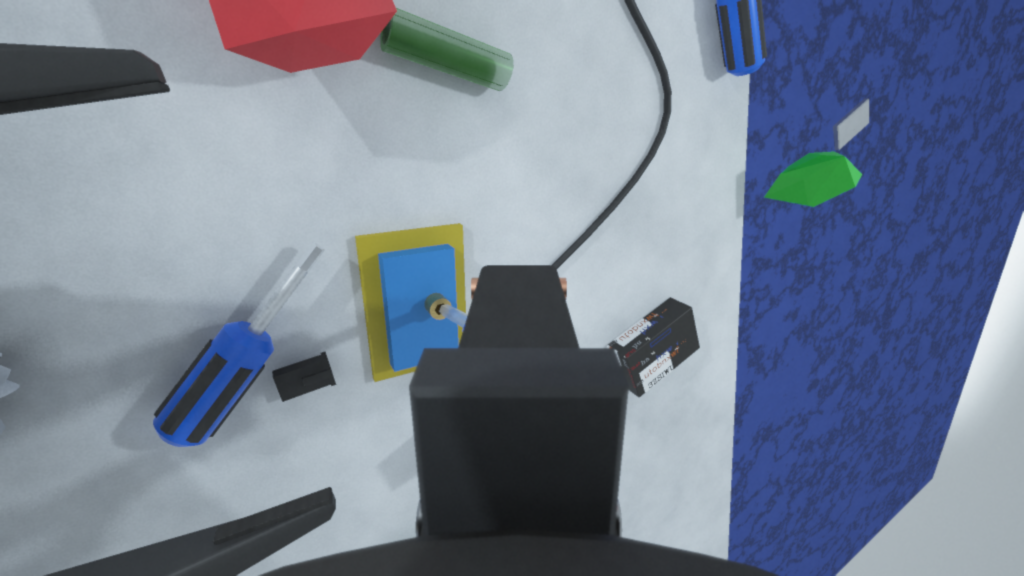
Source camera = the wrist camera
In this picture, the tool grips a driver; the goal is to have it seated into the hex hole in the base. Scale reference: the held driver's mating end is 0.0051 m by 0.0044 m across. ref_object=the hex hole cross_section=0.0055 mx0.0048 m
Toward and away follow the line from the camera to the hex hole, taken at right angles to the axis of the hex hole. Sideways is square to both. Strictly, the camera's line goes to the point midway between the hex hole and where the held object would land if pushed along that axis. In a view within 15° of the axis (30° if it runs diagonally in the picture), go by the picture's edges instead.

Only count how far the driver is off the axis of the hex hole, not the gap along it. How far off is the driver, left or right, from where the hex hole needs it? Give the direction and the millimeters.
1 mm right
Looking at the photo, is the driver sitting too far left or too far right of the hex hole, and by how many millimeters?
Too far right, 1 mm
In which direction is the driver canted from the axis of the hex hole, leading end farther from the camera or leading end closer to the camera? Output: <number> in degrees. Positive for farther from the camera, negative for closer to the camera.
9
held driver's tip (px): [444, 309]
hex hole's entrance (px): [440, 309]
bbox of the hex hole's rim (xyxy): [434, 303, 446, 315]
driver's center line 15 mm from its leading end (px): [458, 317]
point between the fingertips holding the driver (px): [518, 344]
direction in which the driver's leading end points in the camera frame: [-0.48, -0.14, 0.86]
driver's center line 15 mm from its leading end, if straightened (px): [458, 324]
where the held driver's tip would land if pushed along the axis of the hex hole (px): [443, 308]
